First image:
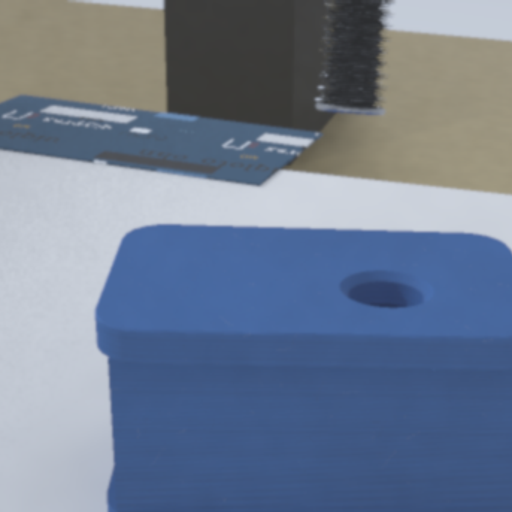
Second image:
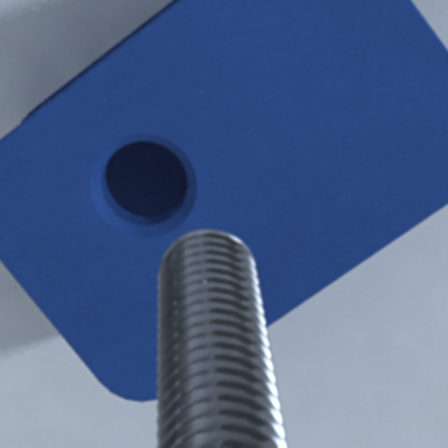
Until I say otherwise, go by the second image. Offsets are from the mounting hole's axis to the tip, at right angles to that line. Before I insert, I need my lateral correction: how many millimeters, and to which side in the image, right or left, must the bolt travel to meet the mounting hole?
14.5 mm, left

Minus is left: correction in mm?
-14.5 mm

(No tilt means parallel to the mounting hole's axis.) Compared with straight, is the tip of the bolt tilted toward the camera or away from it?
The tip is tilted 9.3° toward the camera.

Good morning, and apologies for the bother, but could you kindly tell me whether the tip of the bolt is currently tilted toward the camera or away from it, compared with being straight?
Toward

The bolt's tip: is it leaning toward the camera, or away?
toward

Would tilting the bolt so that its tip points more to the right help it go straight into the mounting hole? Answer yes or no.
yes

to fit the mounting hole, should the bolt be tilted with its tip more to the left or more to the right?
right

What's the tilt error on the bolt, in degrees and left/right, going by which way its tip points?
7.0° left
